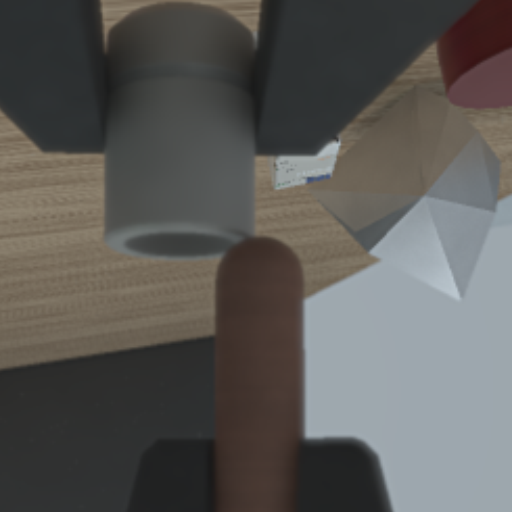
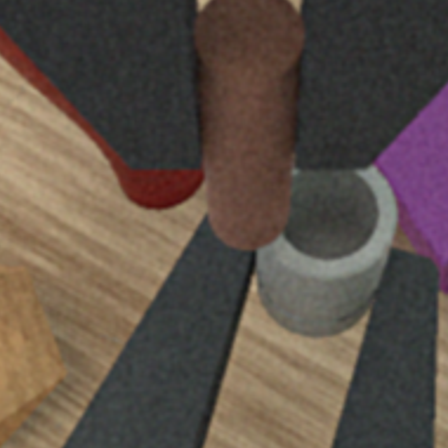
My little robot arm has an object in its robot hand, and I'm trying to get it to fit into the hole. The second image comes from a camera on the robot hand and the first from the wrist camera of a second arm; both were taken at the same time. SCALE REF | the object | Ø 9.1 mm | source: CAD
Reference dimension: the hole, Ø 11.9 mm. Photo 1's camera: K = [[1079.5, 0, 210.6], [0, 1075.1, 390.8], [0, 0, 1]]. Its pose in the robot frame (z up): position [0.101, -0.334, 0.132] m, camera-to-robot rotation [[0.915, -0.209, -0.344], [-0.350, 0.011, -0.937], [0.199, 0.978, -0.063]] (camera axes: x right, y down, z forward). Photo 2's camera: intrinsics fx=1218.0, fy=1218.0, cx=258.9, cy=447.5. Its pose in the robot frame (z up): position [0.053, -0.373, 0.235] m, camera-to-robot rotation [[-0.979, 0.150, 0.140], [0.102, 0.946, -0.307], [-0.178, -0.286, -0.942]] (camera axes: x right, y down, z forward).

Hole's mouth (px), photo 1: [179, 245]
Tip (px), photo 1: [259, 237]
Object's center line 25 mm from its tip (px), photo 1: [260, 480]
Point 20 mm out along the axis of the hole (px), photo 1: [178, 431]
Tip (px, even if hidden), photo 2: [248, 224]
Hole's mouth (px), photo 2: [327, 211]
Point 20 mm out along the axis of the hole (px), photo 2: [340, 130]
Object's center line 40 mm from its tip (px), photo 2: [249, 33]
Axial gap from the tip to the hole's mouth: 0.2 mm
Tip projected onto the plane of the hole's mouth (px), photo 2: [248, 225]
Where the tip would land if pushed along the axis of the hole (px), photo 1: [259, 236]

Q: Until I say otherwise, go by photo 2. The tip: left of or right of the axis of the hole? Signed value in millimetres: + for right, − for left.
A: -9.0

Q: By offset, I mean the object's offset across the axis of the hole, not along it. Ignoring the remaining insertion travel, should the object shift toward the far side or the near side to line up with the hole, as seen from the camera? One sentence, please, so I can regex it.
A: It should shift toward the far side.

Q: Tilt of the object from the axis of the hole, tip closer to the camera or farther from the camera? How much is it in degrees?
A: 0°

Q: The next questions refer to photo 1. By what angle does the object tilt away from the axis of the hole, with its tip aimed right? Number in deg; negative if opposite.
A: 0
